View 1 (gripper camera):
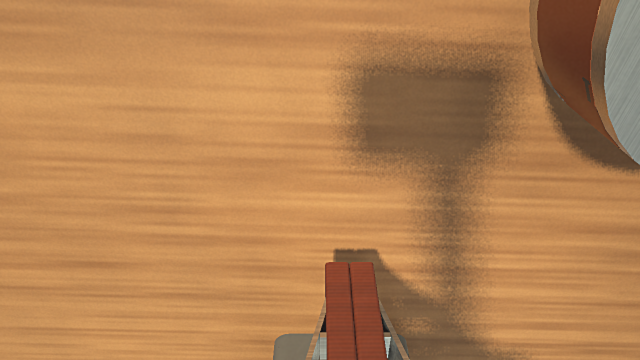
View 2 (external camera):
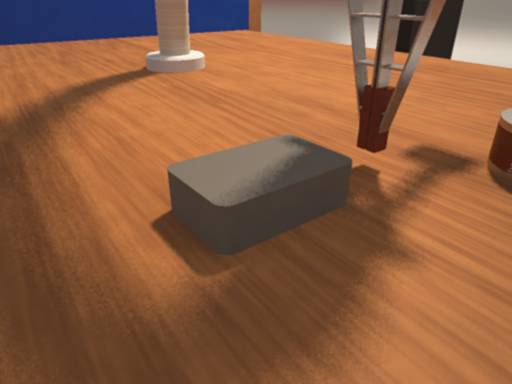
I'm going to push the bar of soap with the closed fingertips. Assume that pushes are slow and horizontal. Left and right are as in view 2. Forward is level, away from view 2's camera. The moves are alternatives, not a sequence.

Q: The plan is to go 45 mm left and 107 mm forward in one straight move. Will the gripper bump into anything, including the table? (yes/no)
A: no

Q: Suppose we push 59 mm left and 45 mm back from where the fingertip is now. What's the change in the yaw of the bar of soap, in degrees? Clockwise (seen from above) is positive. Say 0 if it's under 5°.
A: 0

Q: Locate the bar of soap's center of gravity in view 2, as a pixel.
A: (261, 185)

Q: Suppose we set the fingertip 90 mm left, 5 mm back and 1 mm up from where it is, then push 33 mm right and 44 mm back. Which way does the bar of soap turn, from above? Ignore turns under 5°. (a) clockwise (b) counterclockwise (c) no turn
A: a

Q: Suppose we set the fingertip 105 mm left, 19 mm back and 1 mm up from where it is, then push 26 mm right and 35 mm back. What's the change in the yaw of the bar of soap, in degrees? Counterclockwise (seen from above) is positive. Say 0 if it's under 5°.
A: 0

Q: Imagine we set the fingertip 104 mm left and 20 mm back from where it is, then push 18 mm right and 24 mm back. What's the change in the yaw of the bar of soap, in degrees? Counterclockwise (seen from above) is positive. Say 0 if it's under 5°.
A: 0

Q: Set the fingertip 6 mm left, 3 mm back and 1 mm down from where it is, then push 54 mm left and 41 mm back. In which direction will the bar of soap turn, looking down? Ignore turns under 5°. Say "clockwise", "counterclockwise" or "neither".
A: neither

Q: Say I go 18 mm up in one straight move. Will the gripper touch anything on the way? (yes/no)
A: no

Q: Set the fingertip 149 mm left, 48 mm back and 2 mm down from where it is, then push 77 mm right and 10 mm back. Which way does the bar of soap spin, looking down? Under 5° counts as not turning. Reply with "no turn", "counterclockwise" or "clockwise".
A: counterclockwise

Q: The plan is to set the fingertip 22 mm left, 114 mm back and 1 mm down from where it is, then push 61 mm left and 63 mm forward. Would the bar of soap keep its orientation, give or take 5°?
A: Yes

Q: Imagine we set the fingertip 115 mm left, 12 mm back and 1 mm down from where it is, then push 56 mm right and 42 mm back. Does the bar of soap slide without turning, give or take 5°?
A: No

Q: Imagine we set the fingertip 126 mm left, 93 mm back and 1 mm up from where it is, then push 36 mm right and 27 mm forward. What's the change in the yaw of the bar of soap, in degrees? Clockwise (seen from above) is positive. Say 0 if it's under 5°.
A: 0

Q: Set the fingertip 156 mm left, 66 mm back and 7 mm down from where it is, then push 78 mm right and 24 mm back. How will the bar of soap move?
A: It slides, and turns counterclockwise by about 30° (seen from above).
